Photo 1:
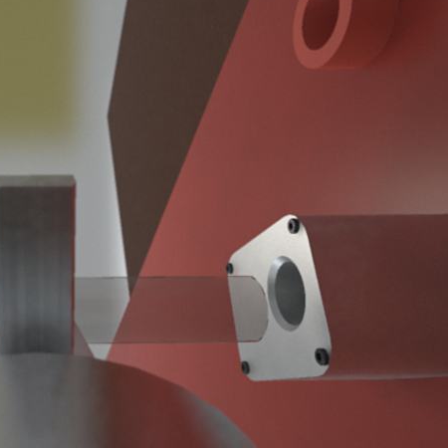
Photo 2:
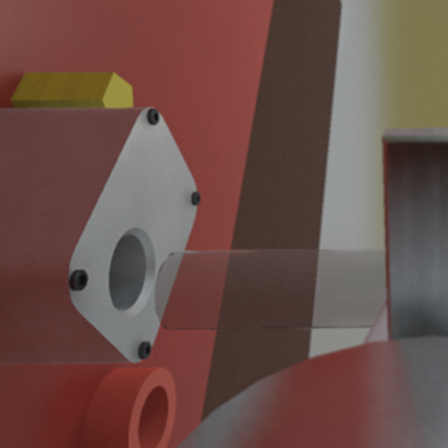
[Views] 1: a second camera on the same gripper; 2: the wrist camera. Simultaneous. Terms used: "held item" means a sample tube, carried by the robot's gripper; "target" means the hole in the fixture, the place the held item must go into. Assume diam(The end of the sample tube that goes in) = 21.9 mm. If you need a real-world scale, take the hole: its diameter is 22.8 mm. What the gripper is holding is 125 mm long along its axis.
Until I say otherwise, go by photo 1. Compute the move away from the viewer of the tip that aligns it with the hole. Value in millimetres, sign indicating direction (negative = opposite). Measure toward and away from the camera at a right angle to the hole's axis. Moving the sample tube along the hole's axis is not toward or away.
11.2
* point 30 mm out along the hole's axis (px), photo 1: (202, 294)
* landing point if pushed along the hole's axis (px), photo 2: (111, 290)

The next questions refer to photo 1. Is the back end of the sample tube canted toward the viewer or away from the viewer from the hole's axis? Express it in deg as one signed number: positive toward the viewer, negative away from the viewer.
0
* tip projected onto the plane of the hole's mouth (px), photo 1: (303, 307)
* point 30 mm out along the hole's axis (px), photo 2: (233, 270)
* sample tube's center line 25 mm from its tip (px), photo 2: (260, 289)
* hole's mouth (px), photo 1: (284, 293)

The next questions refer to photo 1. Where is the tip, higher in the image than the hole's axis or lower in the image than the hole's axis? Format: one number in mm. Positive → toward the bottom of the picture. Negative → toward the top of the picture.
5.1

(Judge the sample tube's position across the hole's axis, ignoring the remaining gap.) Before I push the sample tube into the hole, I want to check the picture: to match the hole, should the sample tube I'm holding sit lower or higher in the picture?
higher
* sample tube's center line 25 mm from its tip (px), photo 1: (180, 309)
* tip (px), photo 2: (171, 290)
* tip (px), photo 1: (254, 308)
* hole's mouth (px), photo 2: (133, 272)

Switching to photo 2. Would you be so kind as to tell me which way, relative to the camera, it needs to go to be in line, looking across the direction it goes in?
Away from the camera
